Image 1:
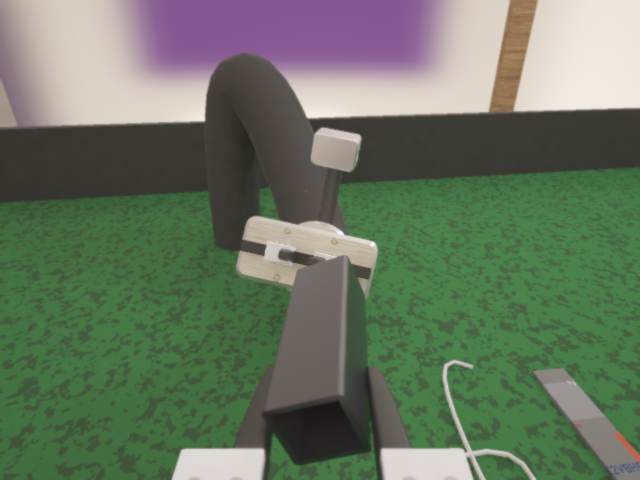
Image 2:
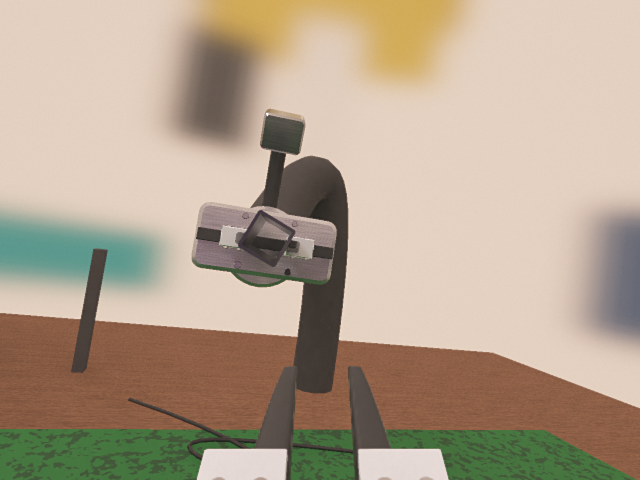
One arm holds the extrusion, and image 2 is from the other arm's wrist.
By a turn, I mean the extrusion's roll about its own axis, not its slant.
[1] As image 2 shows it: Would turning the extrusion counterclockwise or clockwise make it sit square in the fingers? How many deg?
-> 22 deg counterclockwise
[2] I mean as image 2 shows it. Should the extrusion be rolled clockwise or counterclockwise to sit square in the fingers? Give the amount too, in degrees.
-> 22 deg counterclockwise
